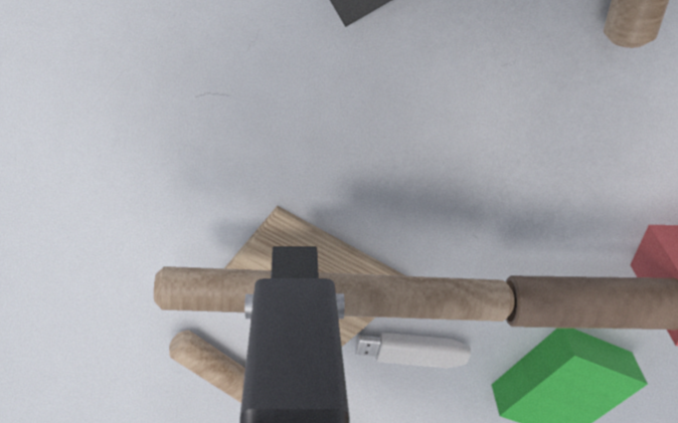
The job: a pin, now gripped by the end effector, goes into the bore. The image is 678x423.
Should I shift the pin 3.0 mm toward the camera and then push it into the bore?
No. That move goes the wrong way. Tilt the pin's back end 6.8° away from the camera, pivoting on its tip. Shift the pin 3.0 mm away from the camera. Then guide it straight in.
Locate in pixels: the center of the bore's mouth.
[510, 301]
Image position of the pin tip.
[507, 300]
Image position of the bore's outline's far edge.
[503, 300]
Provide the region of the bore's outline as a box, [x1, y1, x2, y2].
[503, 280, 516, 322]
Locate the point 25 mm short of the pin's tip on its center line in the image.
[409, 297]
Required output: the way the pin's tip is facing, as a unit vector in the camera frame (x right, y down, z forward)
[0.99, 0.05, 0.10]
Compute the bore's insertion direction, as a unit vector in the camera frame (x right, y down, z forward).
[1.00, 0.01, -0.02]
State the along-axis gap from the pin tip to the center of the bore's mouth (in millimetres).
1.5
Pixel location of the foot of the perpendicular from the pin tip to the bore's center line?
[504, 300]
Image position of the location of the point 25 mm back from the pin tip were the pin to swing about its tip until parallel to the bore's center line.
[406, 299]
